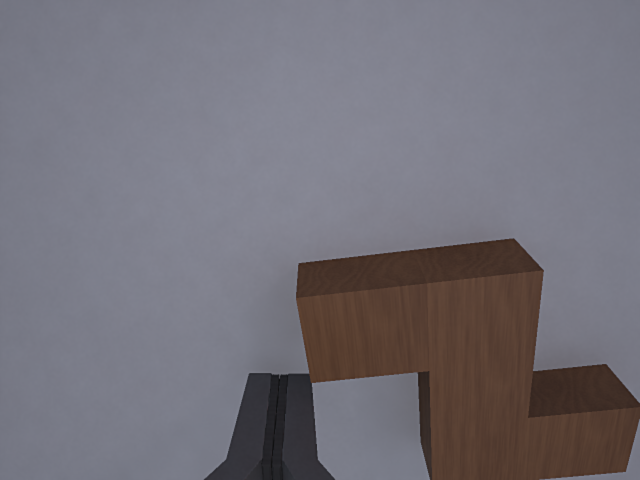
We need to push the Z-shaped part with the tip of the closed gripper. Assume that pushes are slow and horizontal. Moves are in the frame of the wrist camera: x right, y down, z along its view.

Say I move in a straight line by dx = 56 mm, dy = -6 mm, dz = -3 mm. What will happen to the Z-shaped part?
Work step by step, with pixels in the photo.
The push goes from [280, 384] to [462, 366].
In the photo, it goes mostly right.
The center of mass is at [470, 372]. Projected to the push's height, it's at [466, 364].
The push's line passes through the center of mass.
Pushing right, through the center of mass, slides it with almost no turn.
Answer: It slides along with almost no turn.

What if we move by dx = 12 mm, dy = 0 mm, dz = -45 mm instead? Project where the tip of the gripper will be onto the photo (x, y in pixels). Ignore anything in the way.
[318, 452]
